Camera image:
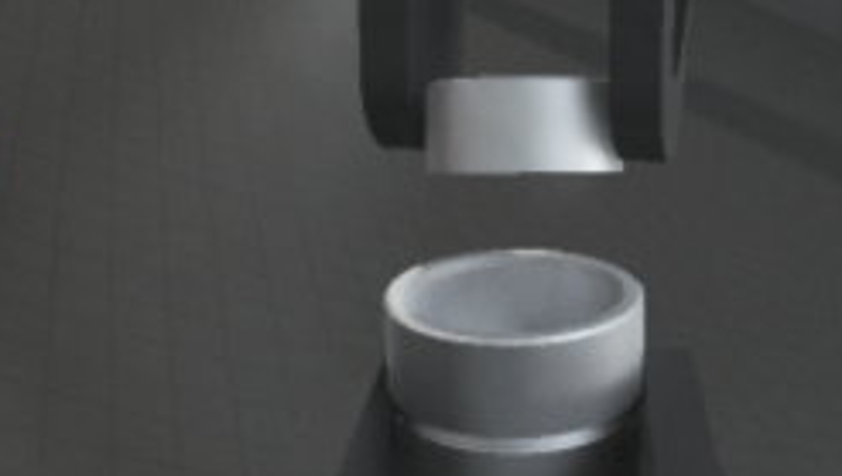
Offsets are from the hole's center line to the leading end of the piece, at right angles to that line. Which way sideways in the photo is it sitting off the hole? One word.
right

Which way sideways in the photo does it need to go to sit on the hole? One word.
left

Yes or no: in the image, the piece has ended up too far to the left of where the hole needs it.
No

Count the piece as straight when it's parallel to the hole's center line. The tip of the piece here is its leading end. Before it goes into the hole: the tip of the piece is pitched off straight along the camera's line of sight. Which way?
Toward the lens

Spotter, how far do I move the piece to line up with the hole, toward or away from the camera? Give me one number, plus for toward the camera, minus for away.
+5.1 mm

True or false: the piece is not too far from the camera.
False

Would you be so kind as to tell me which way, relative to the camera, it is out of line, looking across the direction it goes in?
Away from the camera
